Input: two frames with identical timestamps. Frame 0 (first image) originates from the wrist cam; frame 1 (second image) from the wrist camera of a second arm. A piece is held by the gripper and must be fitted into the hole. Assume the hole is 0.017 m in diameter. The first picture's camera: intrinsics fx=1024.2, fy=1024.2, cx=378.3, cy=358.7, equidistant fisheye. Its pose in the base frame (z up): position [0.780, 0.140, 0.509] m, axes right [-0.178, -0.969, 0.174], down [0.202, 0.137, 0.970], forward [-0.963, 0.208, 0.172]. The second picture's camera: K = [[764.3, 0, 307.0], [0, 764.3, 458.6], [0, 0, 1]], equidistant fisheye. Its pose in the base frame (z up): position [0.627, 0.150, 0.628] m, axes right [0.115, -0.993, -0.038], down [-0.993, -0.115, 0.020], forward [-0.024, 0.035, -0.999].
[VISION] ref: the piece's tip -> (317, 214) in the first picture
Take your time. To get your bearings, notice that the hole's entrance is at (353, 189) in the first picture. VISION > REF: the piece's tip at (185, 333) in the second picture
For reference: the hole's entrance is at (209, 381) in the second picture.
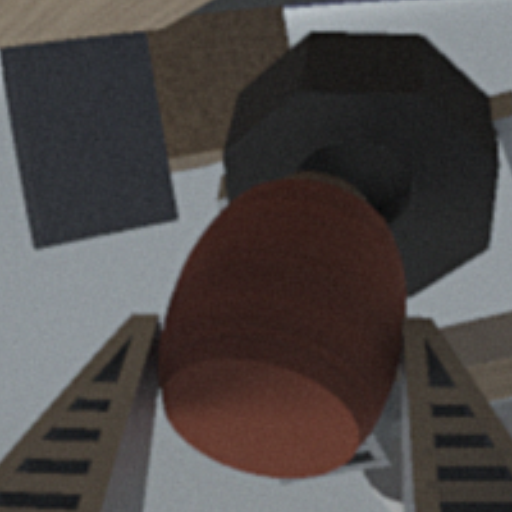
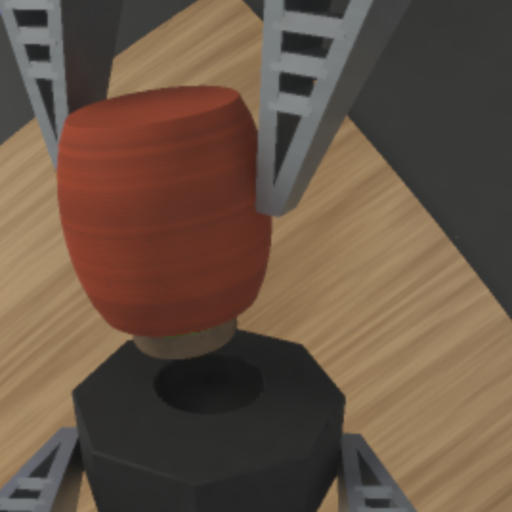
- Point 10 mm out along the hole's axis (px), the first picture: (349, 236)
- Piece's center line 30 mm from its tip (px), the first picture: (270, 383)
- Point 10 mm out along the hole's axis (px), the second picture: (208, 325)
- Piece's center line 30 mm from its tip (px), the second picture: (157, 146)
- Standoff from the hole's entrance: 7.0 mm
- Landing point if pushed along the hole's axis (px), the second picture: (187, 370)
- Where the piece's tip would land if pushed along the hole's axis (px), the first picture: (322, 182)
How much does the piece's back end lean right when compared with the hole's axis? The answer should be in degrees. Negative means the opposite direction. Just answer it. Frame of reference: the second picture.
-6
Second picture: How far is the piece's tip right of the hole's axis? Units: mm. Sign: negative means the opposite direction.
-3.5
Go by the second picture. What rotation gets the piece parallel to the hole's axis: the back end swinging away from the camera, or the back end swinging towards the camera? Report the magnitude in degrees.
Towards, 1°
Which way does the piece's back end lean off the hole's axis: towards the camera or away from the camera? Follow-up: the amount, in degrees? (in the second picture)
Away, 1°
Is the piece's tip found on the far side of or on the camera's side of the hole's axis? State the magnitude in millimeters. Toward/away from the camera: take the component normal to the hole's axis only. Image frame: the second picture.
Far side, 3.2 mm
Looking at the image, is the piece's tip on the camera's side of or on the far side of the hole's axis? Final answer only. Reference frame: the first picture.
Camera's side
